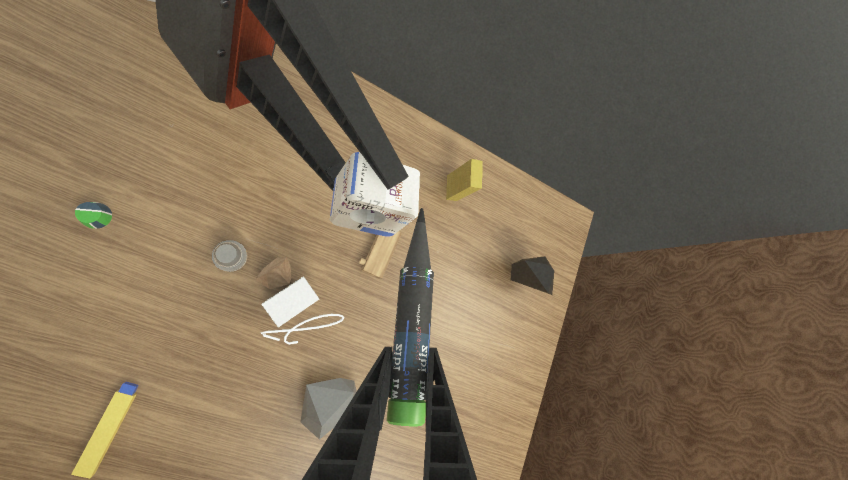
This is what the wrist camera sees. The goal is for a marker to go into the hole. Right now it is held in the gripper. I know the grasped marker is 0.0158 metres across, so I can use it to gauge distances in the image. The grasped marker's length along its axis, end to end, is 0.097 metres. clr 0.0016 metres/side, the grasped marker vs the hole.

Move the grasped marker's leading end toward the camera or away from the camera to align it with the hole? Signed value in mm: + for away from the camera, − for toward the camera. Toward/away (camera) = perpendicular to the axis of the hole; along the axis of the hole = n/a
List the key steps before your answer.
Leading end at (421, 208), hole at (367, 217)
Gap along the axis ≈ 0.8 mm
Pushed straight in, it lands at (421, 207)
Its miss has a component of 13.5 px toward the camera
Scale that way ≈ 0.84 px/mm
Offset = 13.5 / 0.84 = 16.1 mm
Answer: 16.1
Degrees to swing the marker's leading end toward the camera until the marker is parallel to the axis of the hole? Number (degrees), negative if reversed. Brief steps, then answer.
If it were straight, the marker would be seen about 64° from end-on
It's seen about 66° from end-on
Its rear end leans 66 - 64 = 2° away from the camera, so its leading end points toward the camera
Answer: -2
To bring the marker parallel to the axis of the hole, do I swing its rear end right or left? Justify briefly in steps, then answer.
Leading end at (421, 208)
50 mm back along its center line: (414, 310)
If it were straight, that would be at (418, 309)
The difference has a component of 3.7 px left
At about 2.23 px/mm, that's 3.7 / 2.23 = 1.7 mm
Its rear end leans asin(1.7 / 50) = 2° that way, so its leading end points right
Answer: right
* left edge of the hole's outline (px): (349, 215)
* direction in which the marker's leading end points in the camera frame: [0.06, -0.94, 0.35]
